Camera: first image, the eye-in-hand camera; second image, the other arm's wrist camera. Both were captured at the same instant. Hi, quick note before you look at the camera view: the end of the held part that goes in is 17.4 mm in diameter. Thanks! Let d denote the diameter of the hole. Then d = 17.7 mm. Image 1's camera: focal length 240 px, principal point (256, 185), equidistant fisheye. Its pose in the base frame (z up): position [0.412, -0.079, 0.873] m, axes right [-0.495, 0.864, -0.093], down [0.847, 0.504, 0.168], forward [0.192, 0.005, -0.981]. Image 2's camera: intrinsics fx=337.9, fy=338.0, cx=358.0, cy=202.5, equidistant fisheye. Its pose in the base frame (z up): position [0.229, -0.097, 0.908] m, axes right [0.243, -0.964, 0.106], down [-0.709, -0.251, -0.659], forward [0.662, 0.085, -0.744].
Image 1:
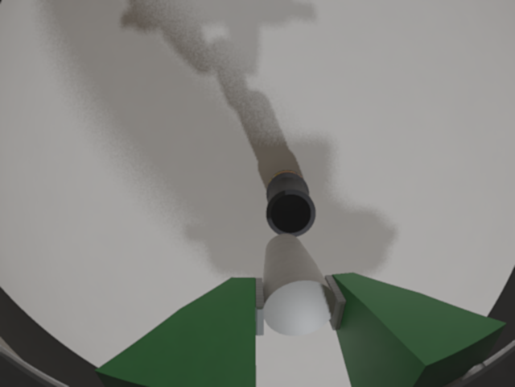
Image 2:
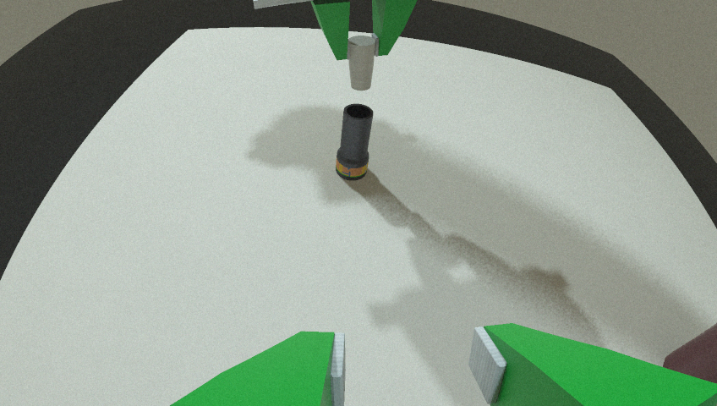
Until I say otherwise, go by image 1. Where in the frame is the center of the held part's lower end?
(284, 251)

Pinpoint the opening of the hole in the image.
(291, 214)

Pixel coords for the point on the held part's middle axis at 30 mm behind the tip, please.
(296, 297)

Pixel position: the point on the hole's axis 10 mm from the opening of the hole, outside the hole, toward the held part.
(292, 221)

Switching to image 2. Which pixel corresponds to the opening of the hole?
(358, 111)

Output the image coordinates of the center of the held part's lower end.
(360, 85)

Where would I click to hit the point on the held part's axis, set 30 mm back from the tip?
(361, 48)

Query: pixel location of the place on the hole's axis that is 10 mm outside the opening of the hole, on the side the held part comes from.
(360, 99)

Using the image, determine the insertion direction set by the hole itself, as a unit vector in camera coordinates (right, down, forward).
[-0.11, 0.66, 0.74]

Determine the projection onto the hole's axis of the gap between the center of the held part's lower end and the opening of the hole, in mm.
16.0 mm

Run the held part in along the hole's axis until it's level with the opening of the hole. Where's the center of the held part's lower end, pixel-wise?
(358, 103)

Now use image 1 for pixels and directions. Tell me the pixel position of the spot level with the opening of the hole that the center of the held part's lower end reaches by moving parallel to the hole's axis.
(283, 236)

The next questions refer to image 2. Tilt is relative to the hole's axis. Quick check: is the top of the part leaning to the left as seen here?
Yes.

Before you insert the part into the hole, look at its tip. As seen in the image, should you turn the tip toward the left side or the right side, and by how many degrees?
The left side, 5 degrees

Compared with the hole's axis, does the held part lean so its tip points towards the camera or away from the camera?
away

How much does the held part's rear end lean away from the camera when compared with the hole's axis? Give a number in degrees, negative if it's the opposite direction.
-2

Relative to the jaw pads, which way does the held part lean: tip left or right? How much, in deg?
0°

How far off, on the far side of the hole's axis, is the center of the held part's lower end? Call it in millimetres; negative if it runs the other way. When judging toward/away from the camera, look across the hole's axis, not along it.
10.6

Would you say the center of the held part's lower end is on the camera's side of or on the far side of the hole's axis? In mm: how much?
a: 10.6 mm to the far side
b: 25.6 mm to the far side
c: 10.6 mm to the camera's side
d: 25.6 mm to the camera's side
a

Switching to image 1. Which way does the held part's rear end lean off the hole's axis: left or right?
right

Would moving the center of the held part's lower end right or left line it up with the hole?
right

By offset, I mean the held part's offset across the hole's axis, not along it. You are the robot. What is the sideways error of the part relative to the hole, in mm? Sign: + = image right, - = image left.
-4.1 mm
